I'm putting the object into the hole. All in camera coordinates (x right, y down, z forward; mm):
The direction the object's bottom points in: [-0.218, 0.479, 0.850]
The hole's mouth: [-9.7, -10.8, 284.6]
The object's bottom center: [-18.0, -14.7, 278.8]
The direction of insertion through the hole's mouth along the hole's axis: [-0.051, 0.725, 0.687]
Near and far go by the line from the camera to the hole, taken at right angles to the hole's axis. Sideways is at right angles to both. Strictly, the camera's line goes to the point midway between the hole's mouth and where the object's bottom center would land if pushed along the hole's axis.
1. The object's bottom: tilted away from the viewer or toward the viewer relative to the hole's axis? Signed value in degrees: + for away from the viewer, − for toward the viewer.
17.2

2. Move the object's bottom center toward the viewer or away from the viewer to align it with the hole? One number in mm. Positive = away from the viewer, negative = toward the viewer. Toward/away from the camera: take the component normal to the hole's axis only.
1

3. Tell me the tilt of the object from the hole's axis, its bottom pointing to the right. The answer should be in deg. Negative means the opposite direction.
-9.4

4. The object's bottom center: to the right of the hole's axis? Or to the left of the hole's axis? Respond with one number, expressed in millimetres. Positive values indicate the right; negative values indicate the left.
-9
